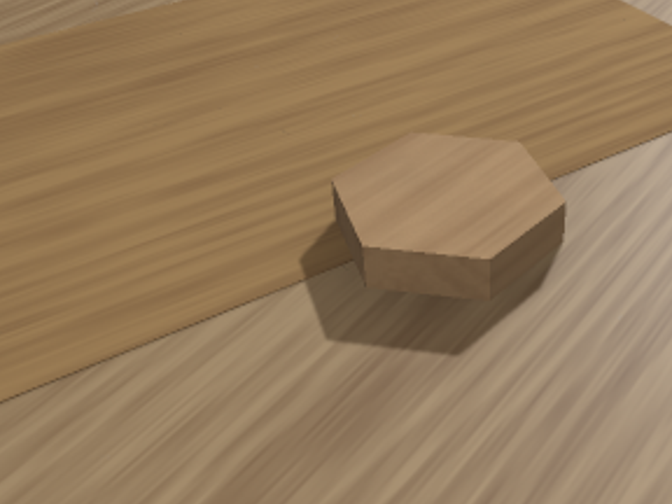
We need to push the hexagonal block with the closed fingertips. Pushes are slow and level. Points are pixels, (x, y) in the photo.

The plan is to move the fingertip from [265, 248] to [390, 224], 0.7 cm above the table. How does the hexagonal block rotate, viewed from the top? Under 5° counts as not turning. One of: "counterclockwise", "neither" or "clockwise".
neither
